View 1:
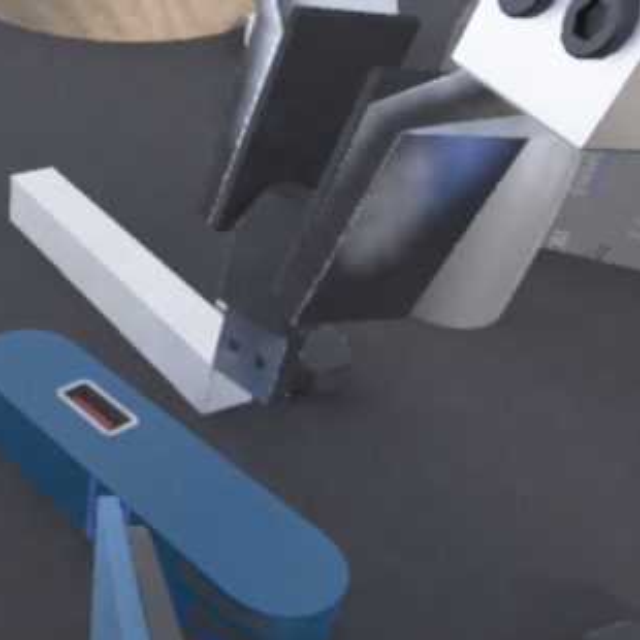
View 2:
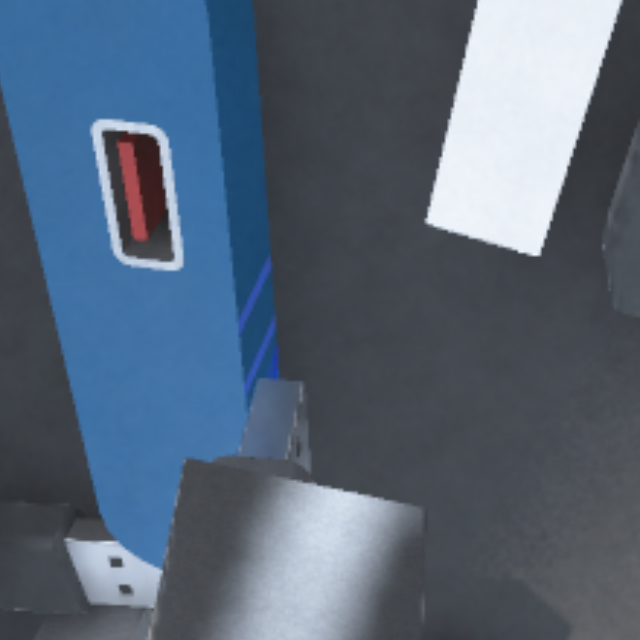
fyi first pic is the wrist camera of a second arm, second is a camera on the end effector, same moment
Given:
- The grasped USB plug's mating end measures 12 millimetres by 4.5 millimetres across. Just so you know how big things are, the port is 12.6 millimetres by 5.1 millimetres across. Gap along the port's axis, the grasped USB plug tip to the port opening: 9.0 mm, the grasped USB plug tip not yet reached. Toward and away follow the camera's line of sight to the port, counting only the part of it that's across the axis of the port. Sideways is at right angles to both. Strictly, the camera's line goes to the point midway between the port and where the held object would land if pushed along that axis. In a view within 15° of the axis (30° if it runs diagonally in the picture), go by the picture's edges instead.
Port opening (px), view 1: [97, 406]
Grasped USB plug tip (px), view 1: [247, 382]
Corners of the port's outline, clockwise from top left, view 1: [61, 392], [85, 382], [134, 420], [109, 432]
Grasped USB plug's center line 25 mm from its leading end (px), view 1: [294, 225]
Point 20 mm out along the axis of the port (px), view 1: [106, 298]
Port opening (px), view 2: [139, 198]
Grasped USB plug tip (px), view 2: [285, 428]
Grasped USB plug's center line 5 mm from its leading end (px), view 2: [276, 462]
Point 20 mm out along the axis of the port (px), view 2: [58, 321]
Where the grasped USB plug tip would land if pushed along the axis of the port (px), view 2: [306, 373]
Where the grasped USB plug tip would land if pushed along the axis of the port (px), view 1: [237, 429]

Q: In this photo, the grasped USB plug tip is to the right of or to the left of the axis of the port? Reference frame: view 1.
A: Right

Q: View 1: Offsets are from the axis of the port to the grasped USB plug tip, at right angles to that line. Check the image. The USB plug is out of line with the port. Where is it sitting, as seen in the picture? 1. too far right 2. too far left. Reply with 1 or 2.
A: 1

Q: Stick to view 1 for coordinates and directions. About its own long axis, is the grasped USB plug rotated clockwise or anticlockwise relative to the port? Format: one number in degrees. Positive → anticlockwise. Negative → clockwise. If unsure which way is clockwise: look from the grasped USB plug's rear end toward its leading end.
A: 0

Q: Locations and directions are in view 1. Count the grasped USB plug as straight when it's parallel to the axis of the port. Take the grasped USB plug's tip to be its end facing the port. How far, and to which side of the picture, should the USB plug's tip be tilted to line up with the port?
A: 4° to the right

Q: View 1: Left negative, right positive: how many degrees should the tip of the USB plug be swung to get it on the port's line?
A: 4°

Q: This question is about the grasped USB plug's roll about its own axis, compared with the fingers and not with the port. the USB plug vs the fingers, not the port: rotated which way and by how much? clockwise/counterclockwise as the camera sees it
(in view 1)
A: counterclockwise, 15°

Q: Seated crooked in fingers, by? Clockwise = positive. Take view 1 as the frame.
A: -15°

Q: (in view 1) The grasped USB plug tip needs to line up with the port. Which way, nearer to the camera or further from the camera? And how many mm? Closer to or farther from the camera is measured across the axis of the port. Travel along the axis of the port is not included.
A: Further, 1 mm

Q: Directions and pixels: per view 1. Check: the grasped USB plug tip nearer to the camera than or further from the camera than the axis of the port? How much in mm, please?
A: Nearer, 1 mm

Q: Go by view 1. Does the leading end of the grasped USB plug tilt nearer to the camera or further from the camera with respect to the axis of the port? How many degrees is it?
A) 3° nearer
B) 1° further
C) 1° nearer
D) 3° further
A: A

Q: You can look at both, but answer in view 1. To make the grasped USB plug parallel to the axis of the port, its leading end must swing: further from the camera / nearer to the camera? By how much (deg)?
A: Further, 3°
